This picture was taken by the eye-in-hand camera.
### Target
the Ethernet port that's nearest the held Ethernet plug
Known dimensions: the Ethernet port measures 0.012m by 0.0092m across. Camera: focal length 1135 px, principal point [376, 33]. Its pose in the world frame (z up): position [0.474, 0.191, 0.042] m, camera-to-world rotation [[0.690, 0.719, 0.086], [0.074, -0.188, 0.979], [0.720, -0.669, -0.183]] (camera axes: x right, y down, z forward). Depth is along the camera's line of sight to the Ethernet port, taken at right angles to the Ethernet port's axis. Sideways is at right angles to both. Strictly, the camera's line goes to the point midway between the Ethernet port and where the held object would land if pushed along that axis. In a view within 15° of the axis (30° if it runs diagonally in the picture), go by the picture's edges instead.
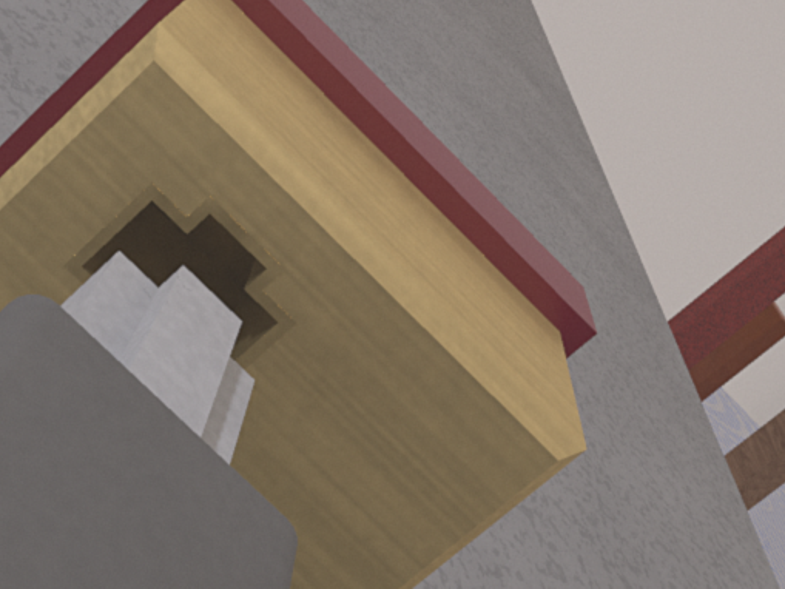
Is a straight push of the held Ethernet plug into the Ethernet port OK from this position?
Yes. It's lined up and straight, so slide it straight in.

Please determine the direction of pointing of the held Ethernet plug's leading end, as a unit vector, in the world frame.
[-0.04, 1.00, 0.00]

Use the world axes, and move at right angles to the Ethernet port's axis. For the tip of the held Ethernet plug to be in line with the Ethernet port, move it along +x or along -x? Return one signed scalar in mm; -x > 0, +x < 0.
0

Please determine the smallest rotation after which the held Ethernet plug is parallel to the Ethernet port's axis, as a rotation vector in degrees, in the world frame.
[0, 0, 0]

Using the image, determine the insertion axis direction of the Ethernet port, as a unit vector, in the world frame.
[-0.04, 1.00, 0.00]

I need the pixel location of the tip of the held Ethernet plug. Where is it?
[151, 347]

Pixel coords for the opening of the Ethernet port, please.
[180, 294]

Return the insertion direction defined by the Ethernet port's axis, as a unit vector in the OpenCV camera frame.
[0.05, -0.21, 0.98]

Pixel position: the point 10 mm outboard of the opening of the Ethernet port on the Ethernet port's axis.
[143, 367]

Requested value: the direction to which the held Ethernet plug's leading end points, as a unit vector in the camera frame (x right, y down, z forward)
[0.05, -0.21, 0.98]

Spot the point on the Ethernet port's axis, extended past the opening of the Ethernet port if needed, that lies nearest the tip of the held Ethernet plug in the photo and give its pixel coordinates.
[154, 346]

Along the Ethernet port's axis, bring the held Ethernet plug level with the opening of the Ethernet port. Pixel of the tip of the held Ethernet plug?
[177, 295]

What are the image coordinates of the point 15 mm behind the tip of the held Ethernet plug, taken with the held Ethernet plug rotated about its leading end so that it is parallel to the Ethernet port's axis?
[77, 496]
